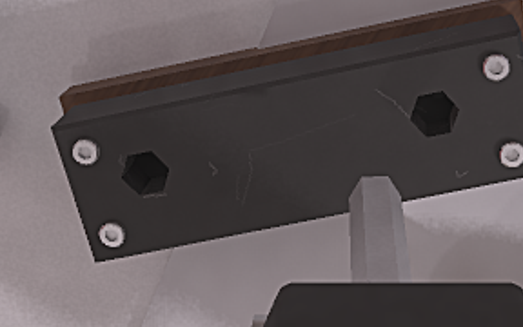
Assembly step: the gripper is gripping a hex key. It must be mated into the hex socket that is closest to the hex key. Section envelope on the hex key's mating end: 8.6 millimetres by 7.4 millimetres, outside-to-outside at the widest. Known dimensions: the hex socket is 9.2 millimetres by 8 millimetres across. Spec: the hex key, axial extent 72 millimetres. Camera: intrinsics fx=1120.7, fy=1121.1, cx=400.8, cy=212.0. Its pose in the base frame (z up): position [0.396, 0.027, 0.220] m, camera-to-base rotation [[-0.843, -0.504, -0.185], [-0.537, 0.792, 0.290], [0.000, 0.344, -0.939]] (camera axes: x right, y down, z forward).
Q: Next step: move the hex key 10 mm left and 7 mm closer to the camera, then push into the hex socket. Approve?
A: Not yet. That move goes the wrong way. Tilt the hex key's rear end 3° left and 6° closer to the camera, pivoting on its tip. Twist it 12° counterclockwise, as seen from its rear end. Move the hex key 10 mm right and 7 mm closer to the camera. Then guide it straight in.
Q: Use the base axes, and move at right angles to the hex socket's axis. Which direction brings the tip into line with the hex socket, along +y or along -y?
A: -y
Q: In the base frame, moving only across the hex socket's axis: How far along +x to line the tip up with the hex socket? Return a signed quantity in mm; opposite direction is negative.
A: -5
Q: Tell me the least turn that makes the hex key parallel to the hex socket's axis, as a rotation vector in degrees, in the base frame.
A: [3, 6, 0]
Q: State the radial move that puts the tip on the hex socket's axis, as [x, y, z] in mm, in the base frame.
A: [-4.9, -11.7, 0.0]
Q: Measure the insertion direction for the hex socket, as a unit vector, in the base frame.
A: [0.00, 0.00, -1.00]
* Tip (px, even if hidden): (375, 196)
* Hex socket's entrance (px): (434, 114)
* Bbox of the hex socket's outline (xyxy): [410, 91, 458, 137]
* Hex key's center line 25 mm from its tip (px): (380, 269)
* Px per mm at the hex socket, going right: 5.5
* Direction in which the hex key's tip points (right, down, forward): [-0.05, -0.43, 0.90]
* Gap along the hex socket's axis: 24 mm
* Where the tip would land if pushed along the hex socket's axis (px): (377, 152)
